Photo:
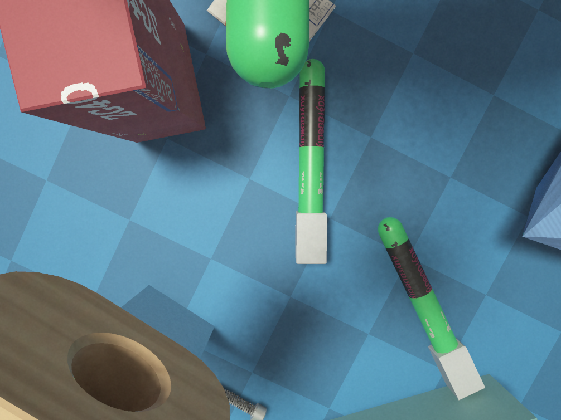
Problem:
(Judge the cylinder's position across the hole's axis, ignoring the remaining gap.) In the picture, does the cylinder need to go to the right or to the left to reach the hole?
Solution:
It needs to go to the right.
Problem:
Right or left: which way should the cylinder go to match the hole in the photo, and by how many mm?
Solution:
Right, 4.2 mm
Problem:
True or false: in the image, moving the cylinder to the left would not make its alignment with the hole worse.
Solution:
False
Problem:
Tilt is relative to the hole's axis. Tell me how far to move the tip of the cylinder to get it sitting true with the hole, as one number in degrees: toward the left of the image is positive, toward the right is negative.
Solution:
31°
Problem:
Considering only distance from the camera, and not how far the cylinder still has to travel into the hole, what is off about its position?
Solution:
It is too far from the camera
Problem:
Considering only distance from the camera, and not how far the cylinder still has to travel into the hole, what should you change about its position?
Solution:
Move it closer to the camera
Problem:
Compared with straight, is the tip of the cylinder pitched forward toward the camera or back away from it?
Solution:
The tip is pitched forward toward the camera.
